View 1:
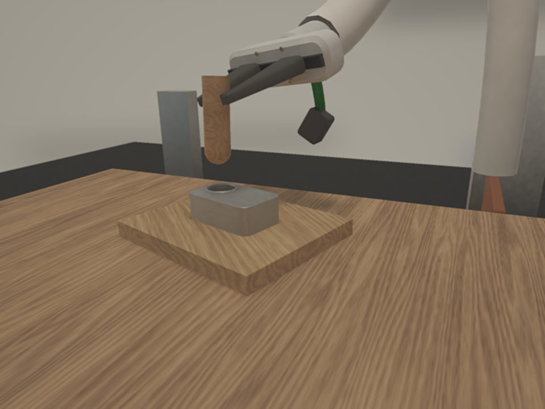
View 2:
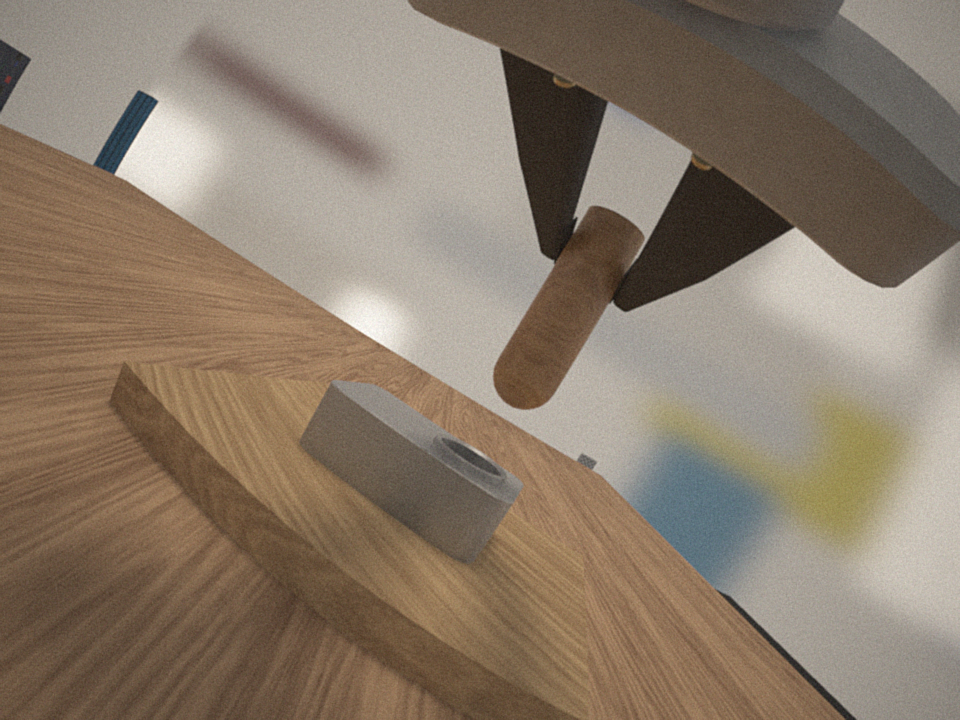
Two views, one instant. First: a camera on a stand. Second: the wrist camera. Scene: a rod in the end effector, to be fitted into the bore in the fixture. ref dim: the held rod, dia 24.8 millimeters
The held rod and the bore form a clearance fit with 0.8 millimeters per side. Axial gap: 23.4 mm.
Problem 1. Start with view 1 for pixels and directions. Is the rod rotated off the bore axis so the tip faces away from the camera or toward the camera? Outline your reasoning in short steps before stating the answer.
If it were straight, the rod would be seen about 77° from end-on
It's seen about 79° from end-on
Its top leans 79 - 77 = 2° away from the camera, so its tip points toward the camera
Final answer: toward
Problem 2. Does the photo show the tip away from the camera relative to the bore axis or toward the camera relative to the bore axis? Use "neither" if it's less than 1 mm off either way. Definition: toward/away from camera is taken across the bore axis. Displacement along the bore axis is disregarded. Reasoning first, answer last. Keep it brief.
View 1: tip at [218, 163], bore at [221, 187]
View 2: tip at [508, 404], bore at [472, 454]
Let g be the gap along the axis, d the offset away from view 1's camera, and s the offset to the right in view 1
s ≈ -1.7 mm
In view 1 it looks 22.6 mm out along the axis: 0.96 g + 0.28 d = 22.6
In view 2 it looks 1.6 mm across the axis (right is positive): 0.67 d - 0.74 s = 1.6
Solving: g = 23.4 mm, d = 0.5 mm
Final answer: neither
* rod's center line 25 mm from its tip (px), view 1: [217, 137]
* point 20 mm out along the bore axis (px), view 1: [220, 167]
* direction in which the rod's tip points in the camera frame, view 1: [-0.01, 0.96, 0.29]
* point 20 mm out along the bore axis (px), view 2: [500, 410]
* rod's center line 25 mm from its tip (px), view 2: [543, 347]
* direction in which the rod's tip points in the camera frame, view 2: [-0.52, 0.85, 0.06]
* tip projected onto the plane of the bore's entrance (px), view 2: [476, 456]
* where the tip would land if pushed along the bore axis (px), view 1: [219, 187]
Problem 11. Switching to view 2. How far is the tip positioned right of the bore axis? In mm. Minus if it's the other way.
1.6
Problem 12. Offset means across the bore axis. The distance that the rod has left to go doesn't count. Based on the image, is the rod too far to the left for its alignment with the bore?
No
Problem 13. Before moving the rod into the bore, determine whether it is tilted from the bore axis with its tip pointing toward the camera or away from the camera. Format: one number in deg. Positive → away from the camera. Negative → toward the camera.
2
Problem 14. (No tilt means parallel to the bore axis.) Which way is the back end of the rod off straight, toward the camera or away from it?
Toward the camera, by 2°.
